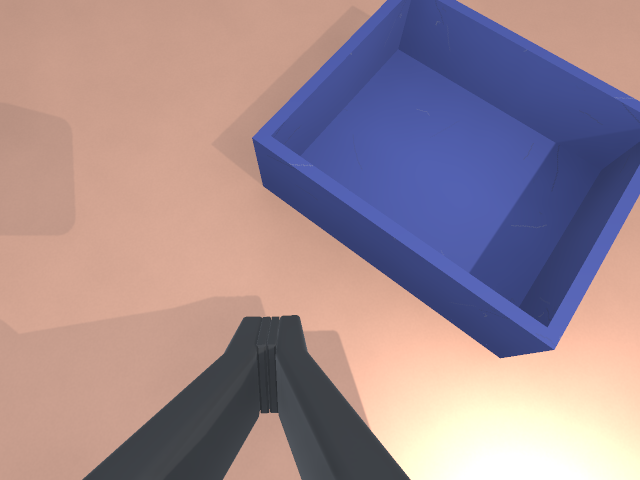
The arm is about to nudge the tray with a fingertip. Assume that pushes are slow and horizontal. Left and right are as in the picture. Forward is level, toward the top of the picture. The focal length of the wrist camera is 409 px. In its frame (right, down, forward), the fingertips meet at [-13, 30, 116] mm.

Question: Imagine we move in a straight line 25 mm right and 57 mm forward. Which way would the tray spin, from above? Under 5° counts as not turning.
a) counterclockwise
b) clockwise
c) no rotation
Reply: b
